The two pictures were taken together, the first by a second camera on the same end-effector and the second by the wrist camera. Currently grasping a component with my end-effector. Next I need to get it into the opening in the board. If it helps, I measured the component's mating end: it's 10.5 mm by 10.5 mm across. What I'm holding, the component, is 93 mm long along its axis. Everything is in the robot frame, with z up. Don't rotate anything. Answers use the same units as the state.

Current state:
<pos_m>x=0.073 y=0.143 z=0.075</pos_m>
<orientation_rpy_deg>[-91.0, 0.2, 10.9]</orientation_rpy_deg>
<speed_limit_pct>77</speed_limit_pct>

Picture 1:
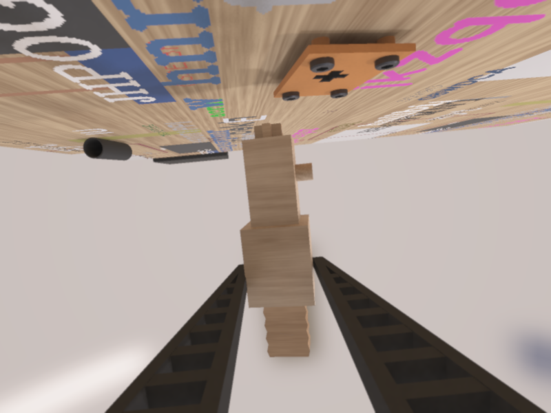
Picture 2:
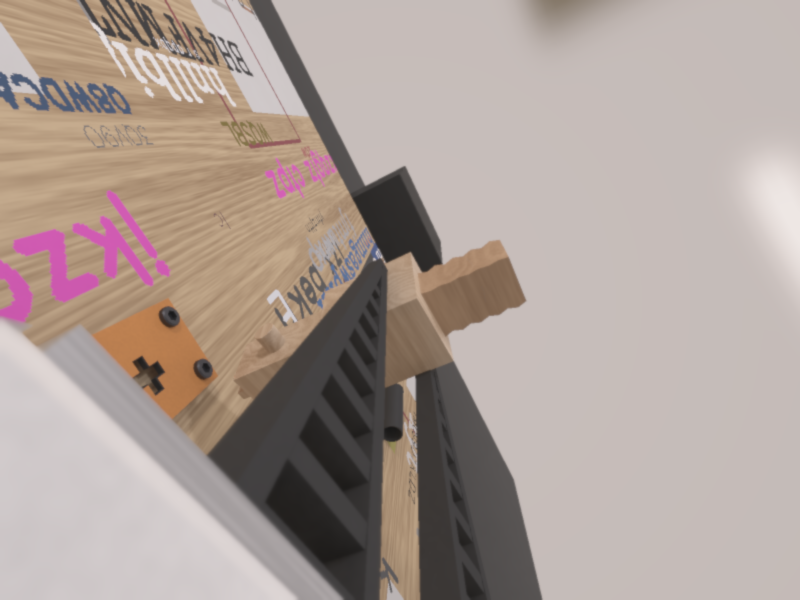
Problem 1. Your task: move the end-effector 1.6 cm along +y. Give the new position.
x=0.073 y=0.159 z=0.075
